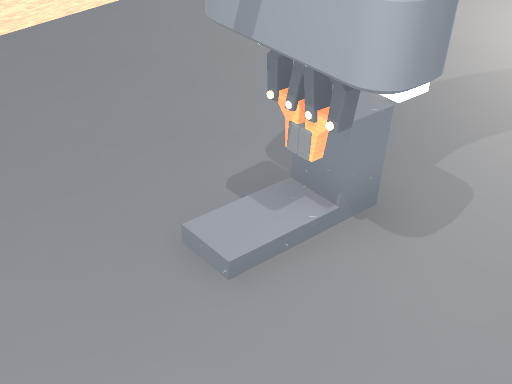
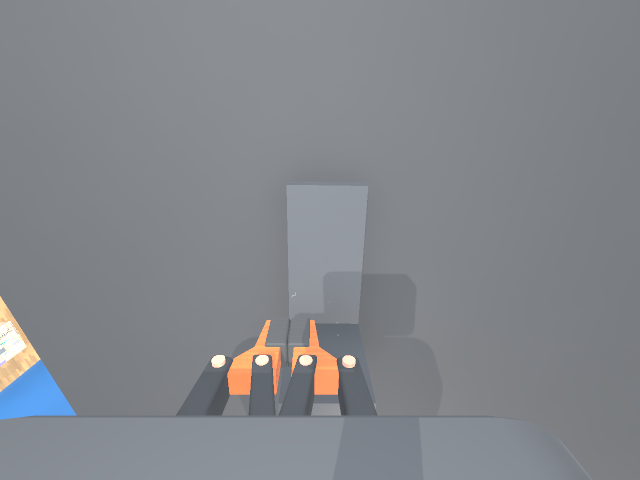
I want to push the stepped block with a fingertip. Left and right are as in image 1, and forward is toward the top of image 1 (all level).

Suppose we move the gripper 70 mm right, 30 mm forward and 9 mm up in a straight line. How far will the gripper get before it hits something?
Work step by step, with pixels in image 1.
Path of the gripper's tip: (303, 151) to (420, 117)
Height above the table: 61 mm to 70 mm
After 27 mm, a finger hits the stepped block at (349, 133).
Answer: About 27 mm
